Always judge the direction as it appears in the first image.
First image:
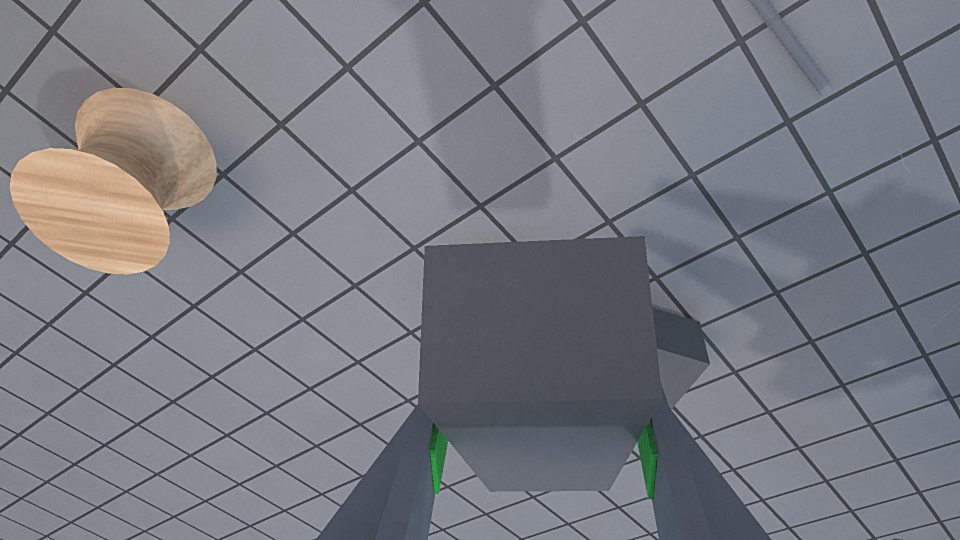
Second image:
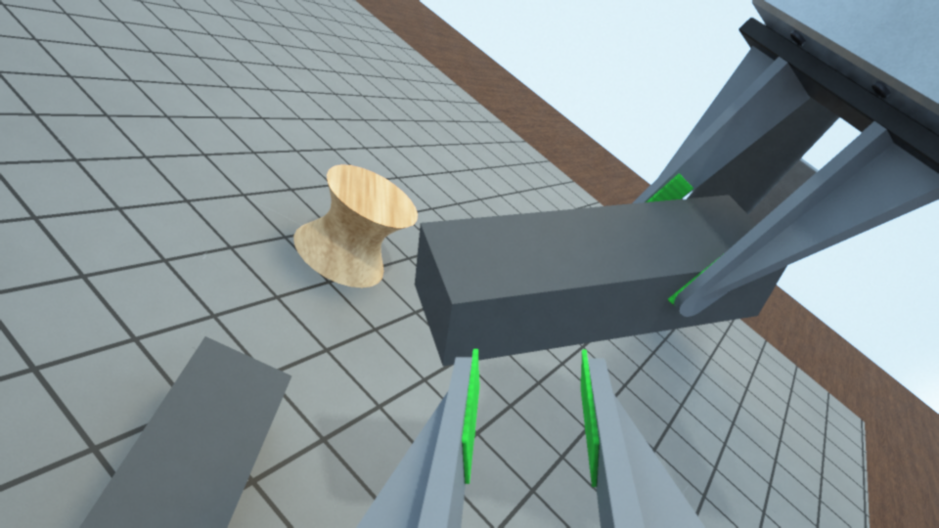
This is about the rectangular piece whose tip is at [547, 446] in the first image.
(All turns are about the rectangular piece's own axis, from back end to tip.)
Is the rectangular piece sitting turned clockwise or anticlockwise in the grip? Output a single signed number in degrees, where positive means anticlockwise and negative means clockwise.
+2
